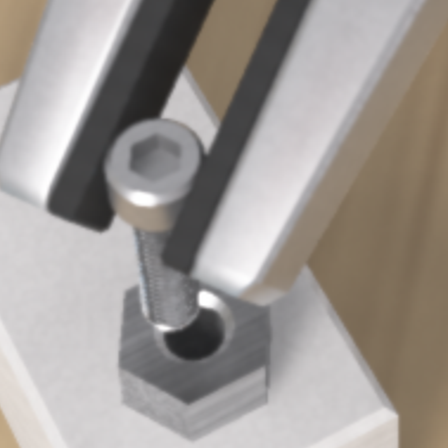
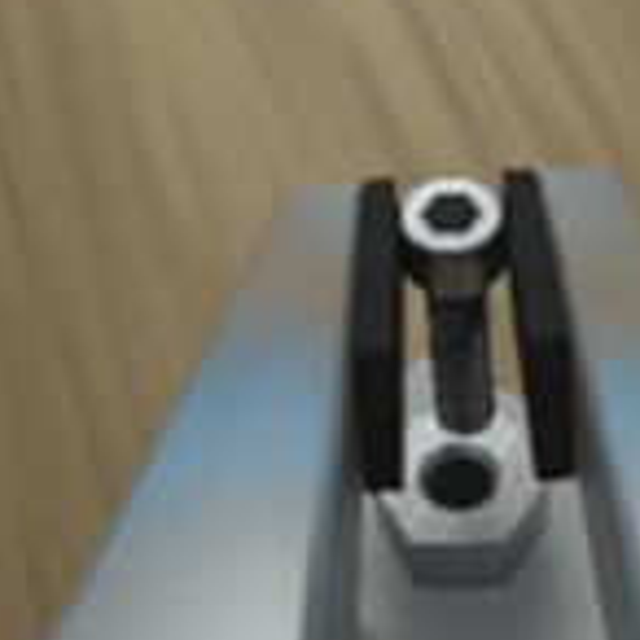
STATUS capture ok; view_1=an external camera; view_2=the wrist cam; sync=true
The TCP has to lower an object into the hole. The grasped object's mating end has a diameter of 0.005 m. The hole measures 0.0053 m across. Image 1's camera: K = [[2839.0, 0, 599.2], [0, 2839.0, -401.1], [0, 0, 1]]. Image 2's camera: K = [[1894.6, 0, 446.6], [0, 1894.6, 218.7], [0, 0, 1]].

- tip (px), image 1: (171, 305)
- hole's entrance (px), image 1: (194, 328)
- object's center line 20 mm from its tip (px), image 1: (157, 177)
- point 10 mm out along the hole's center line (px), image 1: (188, 268)
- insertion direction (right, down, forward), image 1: [-0.06, 0.68, 0.73]
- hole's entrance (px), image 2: (459, 476)
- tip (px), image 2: (465, 413)
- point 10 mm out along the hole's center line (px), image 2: (453, 400)
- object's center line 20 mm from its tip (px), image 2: (453, 242)
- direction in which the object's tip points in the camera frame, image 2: [0.05, 0.68, 0.74]
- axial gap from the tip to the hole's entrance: 6.0 mm
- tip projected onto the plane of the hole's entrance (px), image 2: (468, 458)
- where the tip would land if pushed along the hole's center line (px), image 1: (175, 340)

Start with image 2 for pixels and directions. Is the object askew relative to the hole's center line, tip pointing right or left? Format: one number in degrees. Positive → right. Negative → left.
0

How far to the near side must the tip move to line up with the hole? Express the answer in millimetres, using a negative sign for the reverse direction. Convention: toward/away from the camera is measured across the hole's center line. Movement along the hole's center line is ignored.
1.7

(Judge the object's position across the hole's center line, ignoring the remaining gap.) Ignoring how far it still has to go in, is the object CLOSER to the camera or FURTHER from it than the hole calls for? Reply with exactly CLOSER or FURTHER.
FURTHER
